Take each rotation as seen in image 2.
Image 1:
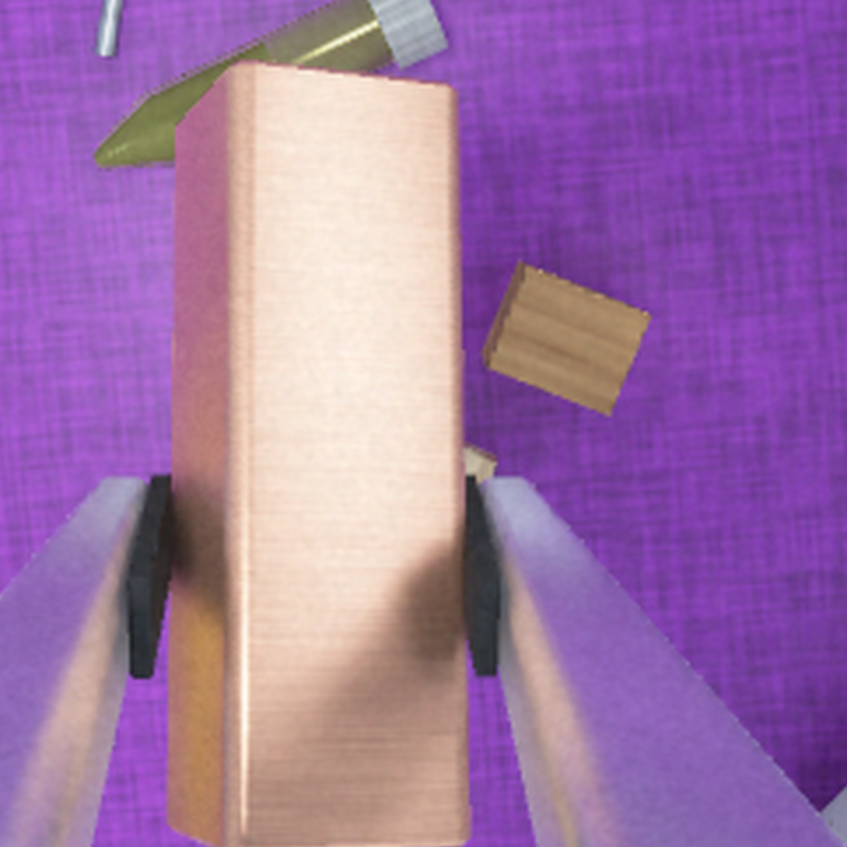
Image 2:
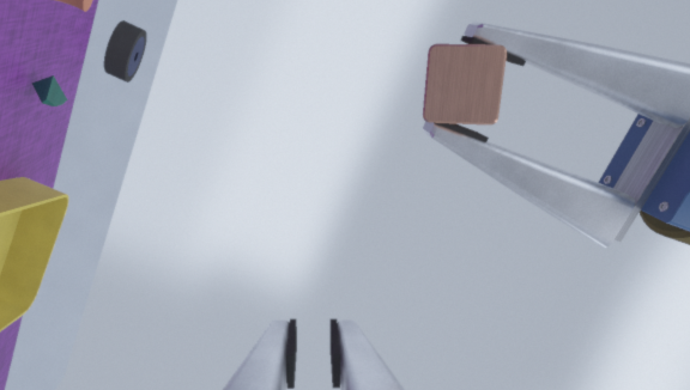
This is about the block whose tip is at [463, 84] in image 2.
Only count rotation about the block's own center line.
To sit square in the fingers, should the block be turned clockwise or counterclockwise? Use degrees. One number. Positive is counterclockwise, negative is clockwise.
-19.2
